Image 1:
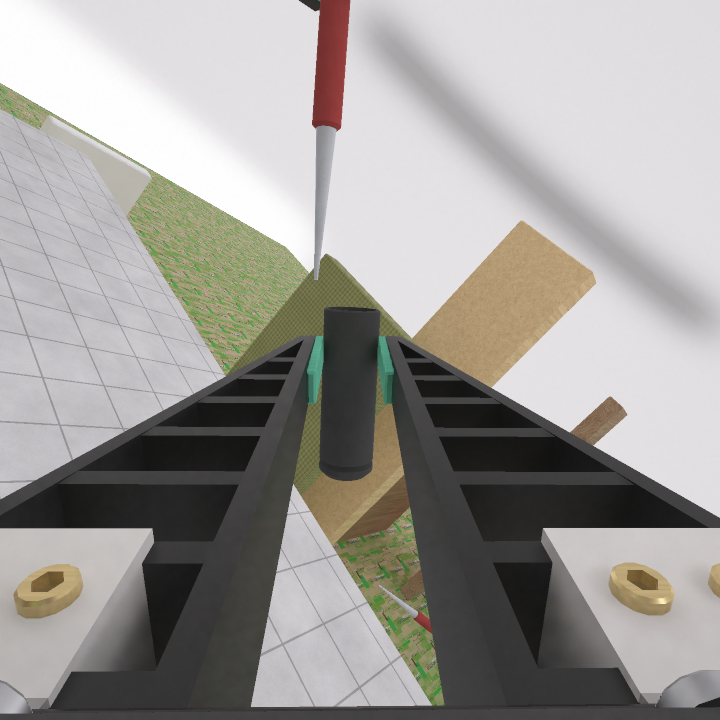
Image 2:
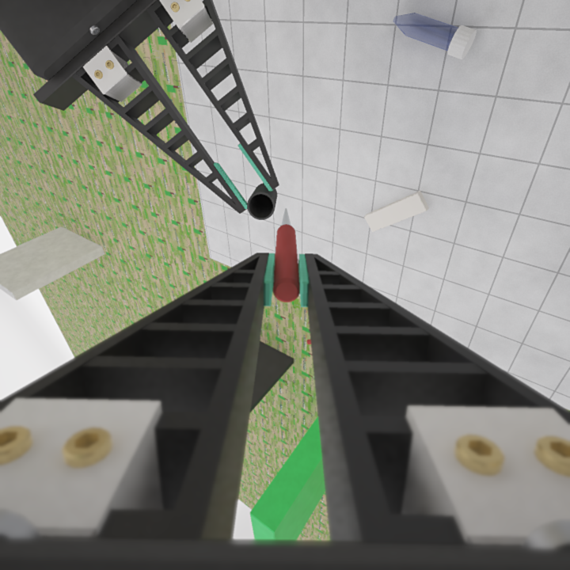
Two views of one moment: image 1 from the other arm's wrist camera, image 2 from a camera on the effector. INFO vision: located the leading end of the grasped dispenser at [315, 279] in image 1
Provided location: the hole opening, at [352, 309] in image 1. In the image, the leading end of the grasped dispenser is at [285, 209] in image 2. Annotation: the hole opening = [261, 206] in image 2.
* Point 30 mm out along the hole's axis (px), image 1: [357, 198]
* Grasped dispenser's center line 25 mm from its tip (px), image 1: [321, 193]
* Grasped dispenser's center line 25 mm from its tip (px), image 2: [286, 221]
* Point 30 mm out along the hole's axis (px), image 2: [256, 216]
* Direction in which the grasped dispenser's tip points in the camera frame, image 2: [0.00, -0.41, 0.91]
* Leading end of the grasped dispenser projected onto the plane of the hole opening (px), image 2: [286, 206]
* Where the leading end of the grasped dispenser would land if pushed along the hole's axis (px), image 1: [315, 305]

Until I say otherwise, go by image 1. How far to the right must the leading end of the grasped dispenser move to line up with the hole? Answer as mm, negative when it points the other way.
+10.9

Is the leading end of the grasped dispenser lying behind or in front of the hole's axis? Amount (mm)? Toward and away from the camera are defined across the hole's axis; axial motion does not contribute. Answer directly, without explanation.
8.8 mm behind

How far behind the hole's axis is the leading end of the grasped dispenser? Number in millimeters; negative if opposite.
+8.8

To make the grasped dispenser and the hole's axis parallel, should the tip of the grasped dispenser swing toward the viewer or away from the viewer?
Away

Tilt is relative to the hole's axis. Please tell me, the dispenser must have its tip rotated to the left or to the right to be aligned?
To the right.

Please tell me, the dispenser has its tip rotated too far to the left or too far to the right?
Too far to the left.
